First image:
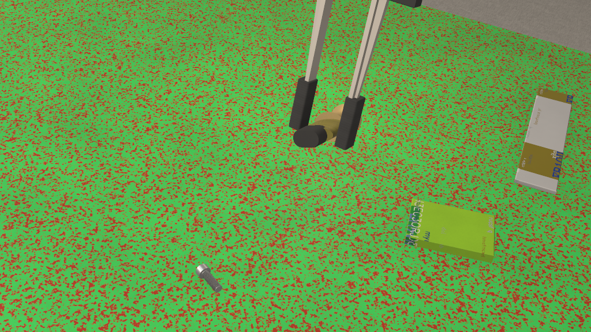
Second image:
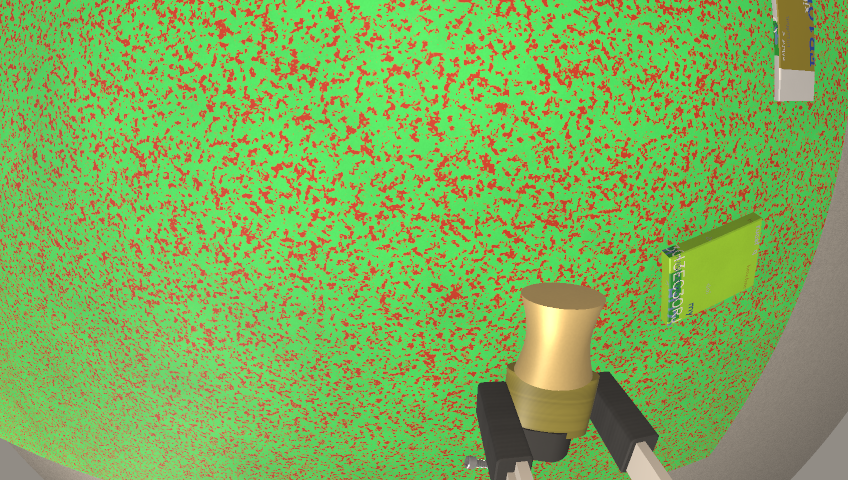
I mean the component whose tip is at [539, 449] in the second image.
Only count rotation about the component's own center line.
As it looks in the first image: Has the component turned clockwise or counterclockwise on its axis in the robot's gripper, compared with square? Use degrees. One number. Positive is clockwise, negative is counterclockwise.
-22

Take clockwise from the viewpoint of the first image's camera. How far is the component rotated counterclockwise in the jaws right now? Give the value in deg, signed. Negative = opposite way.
+22

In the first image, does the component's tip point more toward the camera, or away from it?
toward

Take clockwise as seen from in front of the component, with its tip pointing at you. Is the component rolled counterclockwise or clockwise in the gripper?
counterclockwise
